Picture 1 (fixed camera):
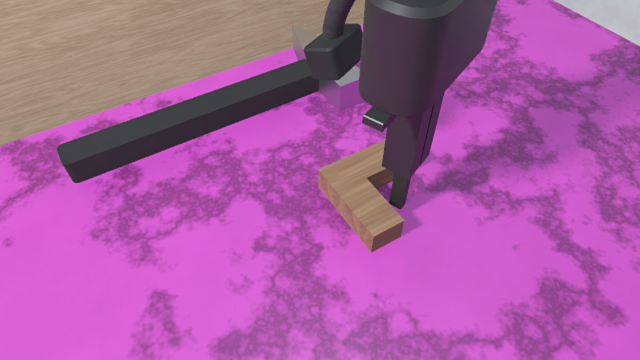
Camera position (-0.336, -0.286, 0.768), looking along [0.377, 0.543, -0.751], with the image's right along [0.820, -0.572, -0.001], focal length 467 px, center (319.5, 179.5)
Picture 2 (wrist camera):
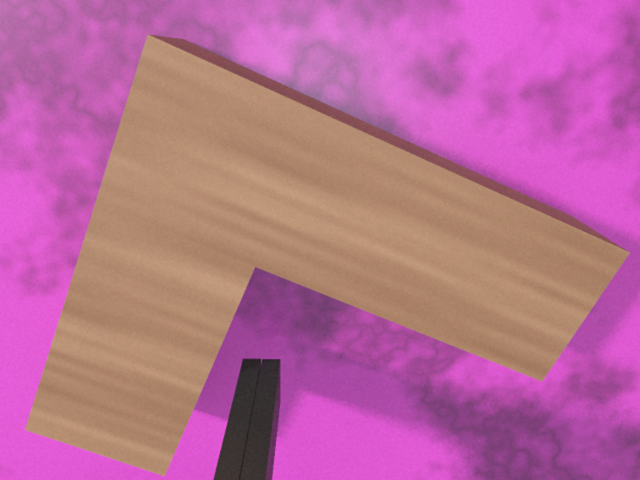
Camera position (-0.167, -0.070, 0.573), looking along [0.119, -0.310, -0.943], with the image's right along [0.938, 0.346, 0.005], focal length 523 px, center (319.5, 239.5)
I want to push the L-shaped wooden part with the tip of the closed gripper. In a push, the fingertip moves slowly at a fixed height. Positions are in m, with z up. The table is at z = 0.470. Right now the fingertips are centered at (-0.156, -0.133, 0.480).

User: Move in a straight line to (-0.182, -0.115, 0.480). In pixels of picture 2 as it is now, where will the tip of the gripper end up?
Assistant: (163, 260)

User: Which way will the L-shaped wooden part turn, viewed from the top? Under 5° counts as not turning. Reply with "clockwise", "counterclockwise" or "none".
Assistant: clockwise
